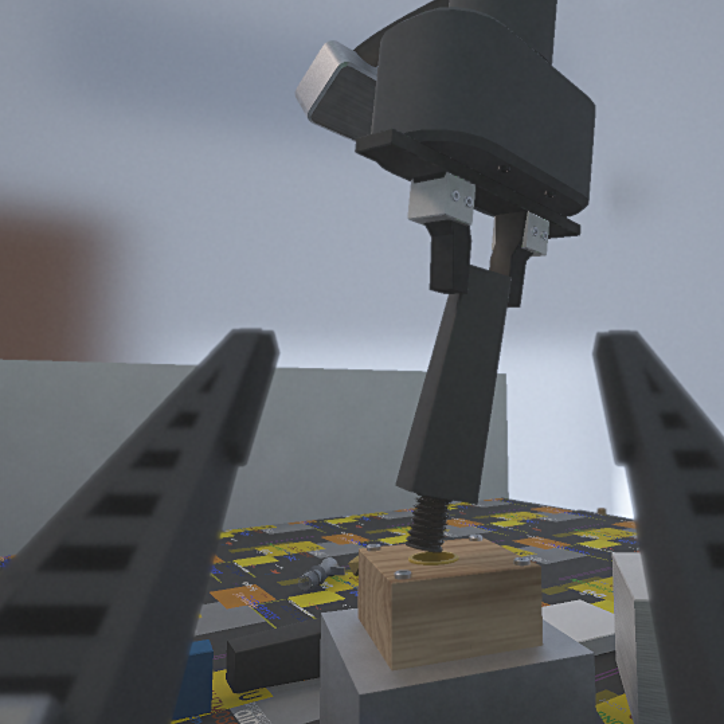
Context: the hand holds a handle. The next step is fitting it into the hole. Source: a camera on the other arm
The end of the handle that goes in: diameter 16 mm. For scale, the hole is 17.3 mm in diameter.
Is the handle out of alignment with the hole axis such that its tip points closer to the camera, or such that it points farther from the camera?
closer
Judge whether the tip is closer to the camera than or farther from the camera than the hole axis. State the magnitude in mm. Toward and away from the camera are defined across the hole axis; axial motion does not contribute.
Unclear from this view: somewhere between 13.0 mm closer and 2.0 mm closer. I'd look again from closer, or from another side.
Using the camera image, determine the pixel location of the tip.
(423, 548)
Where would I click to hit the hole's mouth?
(433, 556)
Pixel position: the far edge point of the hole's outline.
(433, 551)
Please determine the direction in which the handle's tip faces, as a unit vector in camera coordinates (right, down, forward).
[-0.20, 0.96, -0.20]
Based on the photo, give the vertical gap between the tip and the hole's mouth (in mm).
4.3
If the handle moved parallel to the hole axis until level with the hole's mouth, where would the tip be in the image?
(423, 559)
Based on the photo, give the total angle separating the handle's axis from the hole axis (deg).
14
